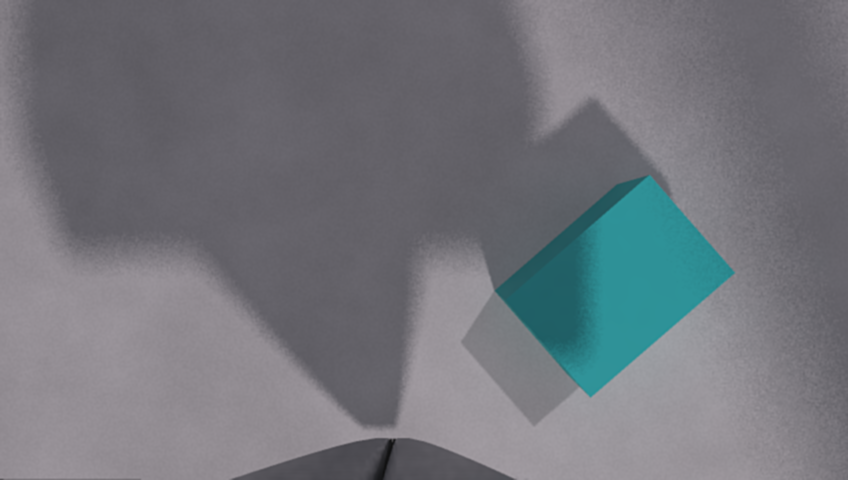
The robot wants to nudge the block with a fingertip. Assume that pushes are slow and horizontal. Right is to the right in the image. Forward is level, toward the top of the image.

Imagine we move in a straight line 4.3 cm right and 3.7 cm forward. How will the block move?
It slides along with almost no turn.
